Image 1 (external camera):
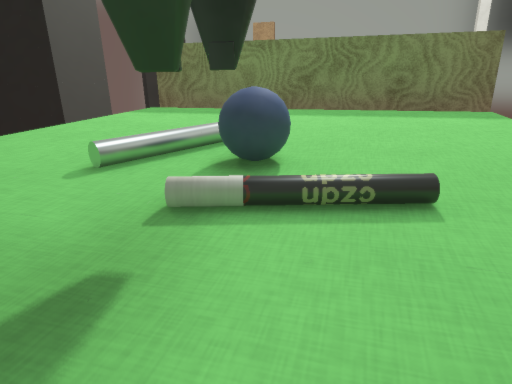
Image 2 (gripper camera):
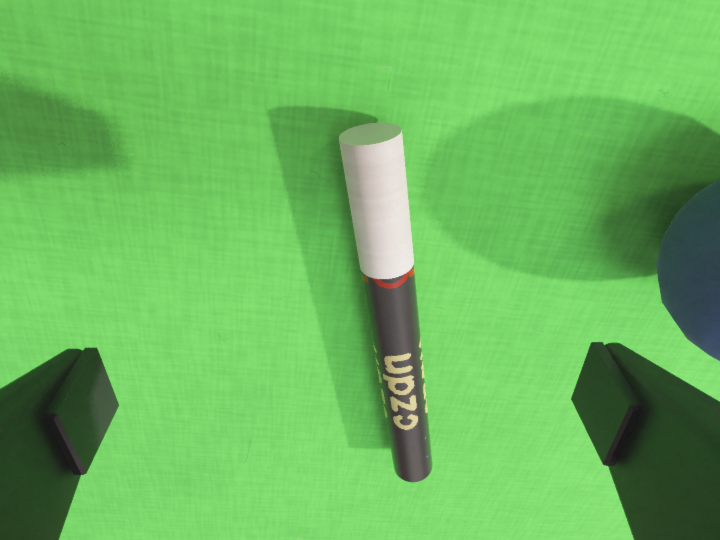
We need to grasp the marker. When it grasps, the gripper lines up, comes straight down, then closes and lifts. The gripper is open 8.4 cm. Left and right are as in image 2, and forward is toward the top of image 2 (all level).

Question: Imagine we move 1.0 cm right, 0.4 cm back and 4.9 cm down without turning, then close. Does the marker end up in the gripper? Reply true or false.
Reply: false
